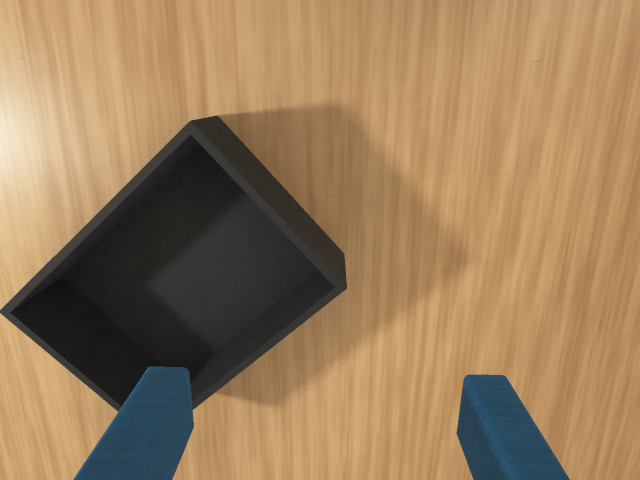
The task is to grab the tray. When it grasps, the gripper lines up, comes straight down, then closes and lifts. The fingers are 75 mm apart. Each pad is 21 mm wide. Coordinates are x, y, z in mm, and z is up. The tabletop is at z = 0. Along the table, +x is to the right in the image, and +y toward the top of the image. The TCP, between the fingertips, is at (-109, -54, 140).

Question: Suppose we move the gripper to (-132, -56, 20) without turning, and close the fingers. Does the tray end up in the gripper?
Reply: Yes

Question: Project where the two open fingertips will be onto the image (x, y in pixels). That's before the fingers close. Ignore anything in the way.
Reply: (214, 257) and (353, 260)

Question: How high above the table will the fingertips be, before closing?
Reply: 20 mm

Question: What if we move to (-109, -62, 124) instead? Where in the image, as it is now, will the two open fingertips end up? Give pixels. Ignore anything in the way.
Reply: (209, 385) and (443, 391)

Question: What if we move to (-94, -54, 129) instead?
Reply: (252, 376) and (500, 382)

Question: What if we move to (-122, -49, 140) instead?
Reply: (145, 382) and (414, 388)

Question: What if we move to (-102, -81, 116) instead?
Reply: (238, 418) and (452, 423)

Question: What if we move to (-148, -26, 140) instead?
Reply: (35, 306) and (318, 312)

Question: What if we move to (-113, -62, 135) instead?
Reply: (184, 408) and (436, 415)

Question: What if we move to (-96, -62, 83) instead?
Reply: (267, 324) and (451, 328)

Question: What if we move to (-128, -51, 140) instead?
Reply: (125, 388) and (392, 395)
